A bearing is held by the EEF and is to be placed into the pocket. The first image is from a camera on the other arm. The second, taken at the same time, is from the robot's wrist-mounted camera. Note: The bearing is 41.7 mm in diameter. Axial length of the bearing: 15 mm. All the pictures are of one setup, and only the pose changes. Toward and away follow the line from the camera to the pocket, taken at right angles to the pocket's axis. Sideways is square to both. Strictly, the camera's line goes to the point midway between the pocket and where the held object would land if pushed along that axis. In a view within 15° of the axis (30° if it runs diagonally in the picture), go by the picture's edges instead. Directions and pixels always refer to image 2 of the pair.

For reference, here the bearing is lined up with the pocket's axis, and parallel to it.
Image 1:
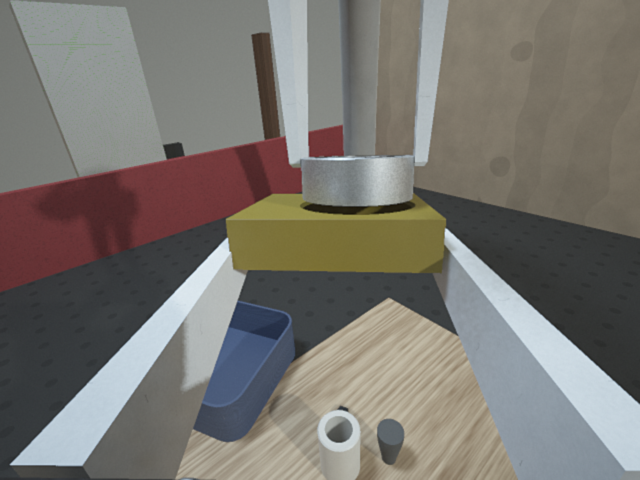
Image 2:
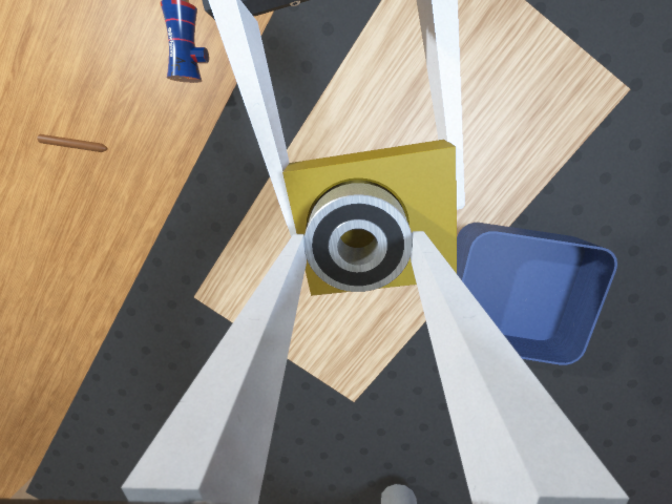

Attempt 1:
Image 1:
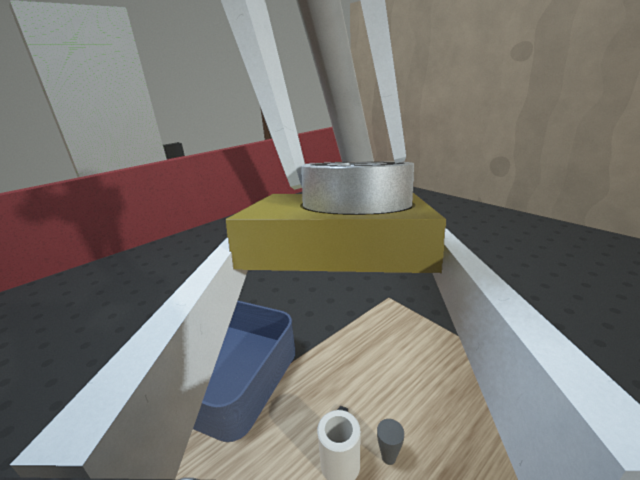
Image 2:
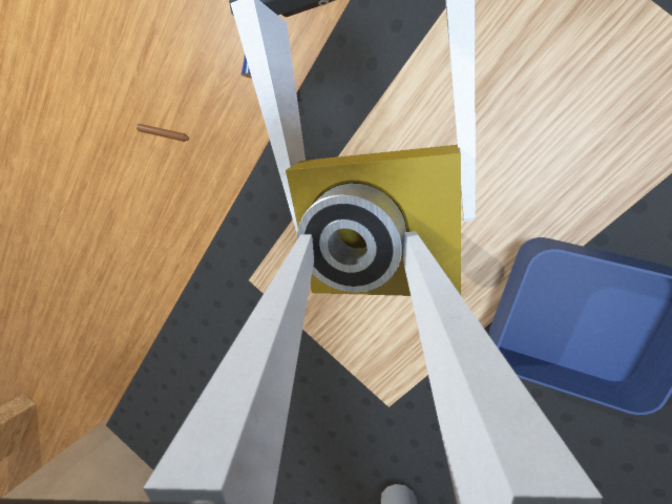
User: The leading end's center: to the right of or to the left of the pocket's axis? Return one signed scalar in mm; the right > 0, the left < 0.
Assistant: 0
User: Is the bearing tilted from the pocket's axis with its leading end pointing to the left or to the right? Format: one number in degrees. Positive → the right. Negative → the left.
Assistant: 0
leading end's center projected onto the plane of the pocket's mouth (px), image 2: [356, 231]
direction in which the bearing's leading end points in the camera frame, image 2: [0.28, -0.45, 0.85]

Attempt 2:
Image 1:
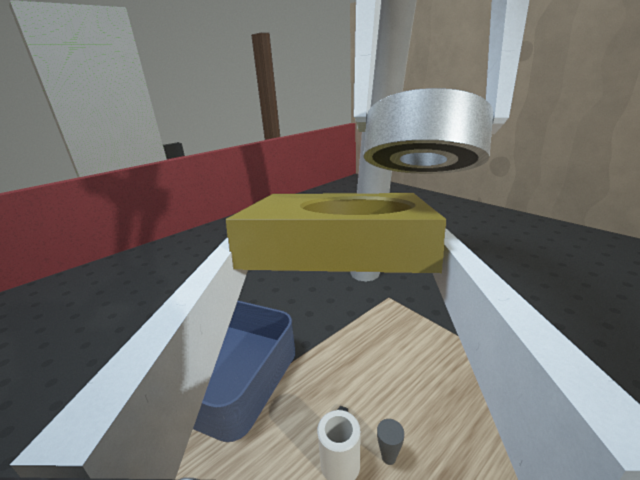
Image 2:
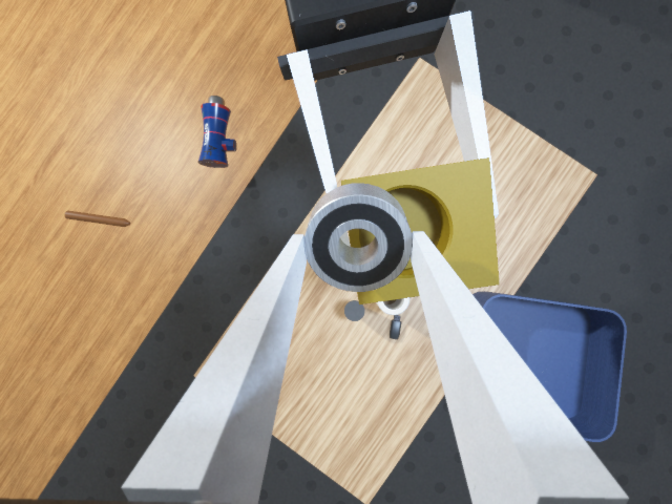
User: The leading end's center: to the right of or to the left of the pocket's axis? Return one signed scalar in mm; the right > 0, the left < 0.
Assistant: -24
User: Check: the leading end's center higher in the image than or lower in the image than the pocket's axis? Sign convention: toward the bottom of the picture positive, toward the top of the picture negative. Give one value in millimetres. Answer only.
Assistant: -2
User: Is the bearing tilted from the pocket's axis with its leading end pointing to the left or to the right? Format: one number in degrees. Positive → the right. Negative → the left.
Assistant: 2
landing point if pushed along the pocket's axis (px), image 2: [355, 227]
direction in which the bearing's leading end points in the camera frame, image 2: [0.05, -0.46, 0.89]

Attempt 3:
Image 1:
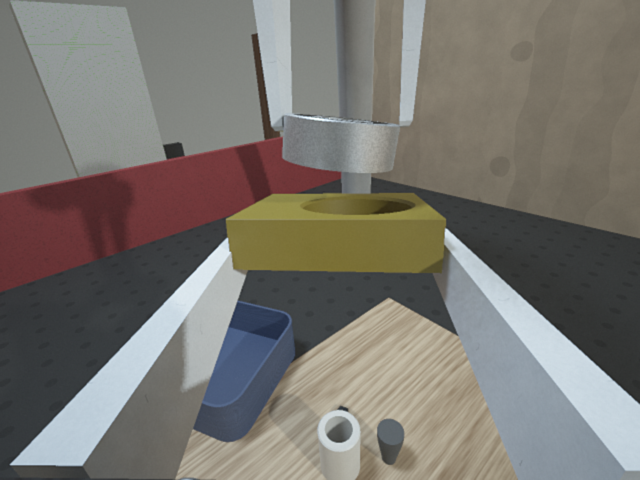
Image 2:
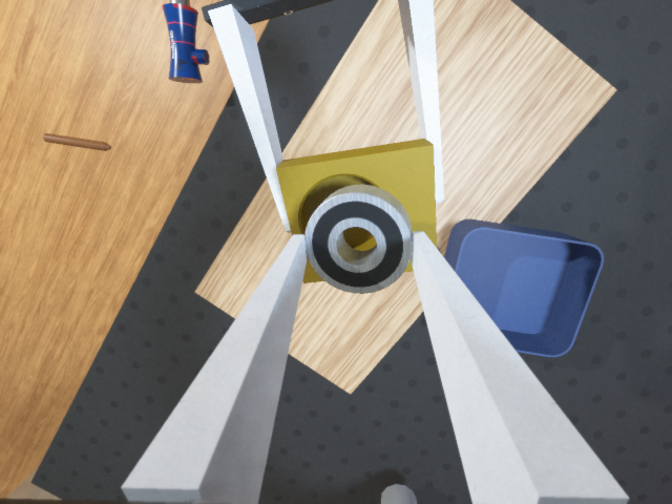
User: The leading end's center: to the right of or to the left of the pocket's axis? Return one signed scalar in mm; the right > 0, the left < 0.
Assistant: 7
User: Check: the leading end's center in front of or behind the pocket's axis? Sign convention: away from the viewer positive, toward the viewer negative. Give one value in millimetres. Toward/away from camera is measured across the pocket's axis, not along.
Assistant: -1
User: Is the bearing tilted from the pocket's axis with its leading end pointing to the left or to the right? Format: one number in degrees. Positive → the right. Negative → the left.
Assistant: 8
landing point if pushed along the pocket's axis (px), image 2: [360, 219]
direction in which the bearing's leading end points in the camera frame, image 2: [0.19, -0.38, 0.91]

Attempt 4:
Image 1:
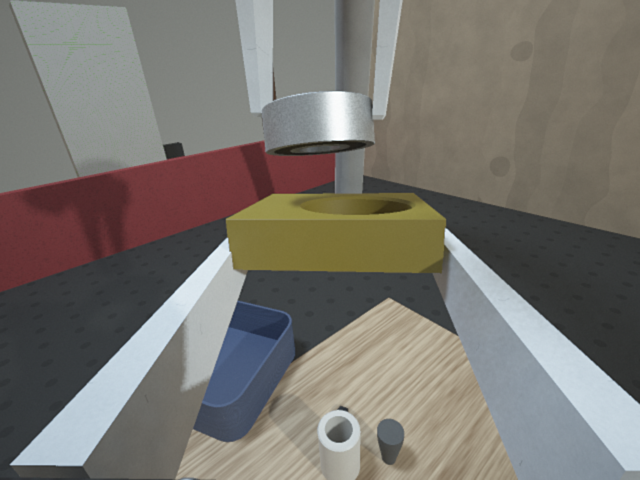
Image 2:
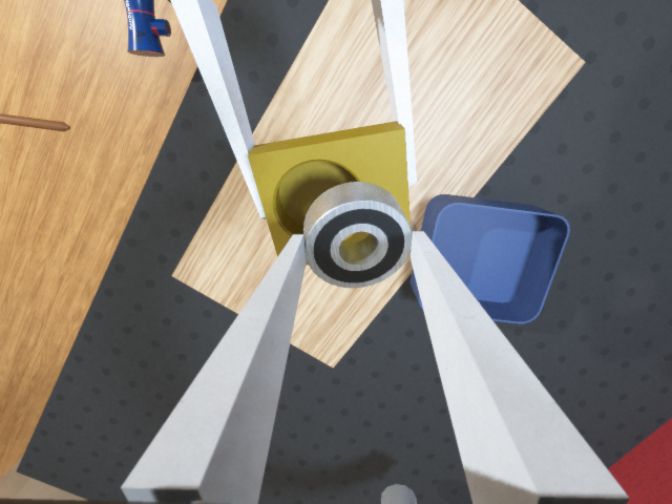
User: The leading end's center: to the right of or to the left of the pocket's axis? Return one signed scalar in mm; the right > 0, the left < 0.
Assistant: 14
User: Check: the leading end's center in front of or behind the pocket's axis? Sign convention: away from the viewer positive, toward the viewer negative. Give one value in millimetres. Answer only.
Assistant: 1
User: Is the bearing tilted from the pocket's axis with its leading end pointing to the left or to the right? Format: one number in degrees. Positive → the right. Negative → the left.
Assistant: -5
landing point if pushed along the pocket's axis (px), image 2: [350, 206]
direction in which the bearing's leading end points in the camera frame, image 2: [-0.11, -0.60, 0.79]
